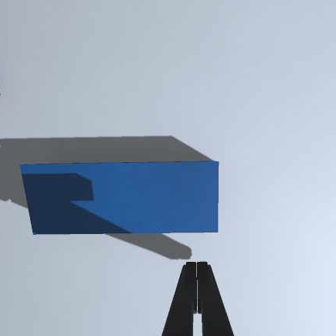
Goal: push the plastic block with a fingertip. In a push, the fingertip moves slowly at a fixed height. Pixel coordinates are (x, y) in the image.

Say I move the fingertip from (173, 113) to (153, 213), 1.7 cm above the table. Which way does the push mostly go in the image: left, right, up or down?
down

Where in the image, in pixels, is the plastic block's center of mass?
(128, 195)

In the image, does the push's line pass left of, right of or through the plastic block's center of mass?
Right of it

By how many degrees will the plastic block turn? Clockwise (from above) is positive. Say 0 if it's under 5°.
27
